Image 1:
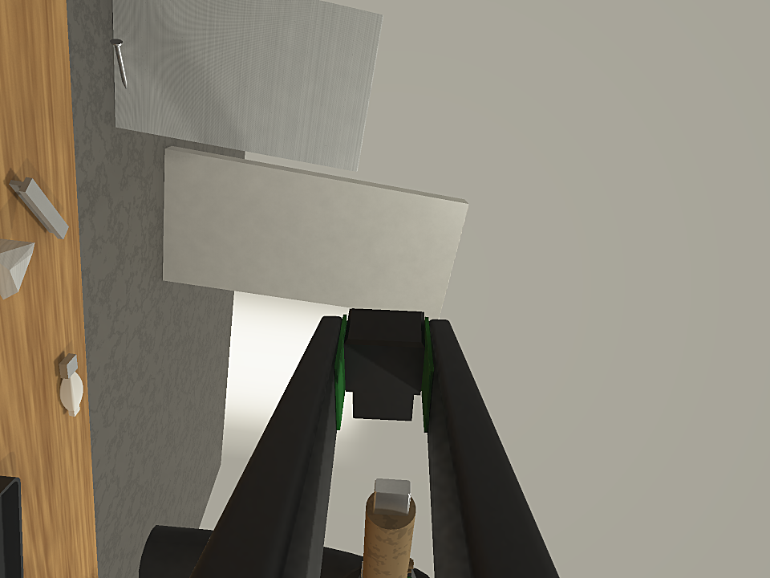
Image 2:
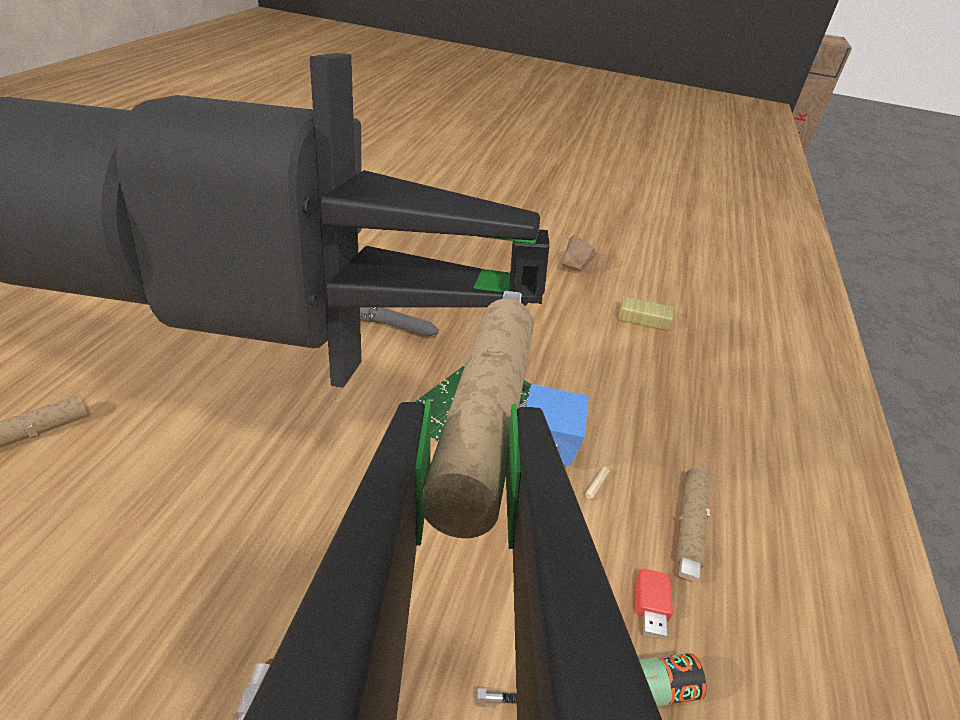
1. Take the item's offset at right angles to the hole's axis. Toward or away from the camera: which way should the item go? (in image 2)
Away from the camera
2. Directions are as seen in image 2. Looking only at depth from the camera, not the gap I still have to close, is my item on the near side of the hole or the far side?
It's on the near side.
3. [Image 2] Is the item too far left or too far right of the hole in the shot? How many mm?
Left, 6 mm
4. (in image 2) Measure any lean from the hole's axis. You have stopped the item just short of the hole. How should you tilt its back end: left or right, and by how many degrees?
Right, 6°
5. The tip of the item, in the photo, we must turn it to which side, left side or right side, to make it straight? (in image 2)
left
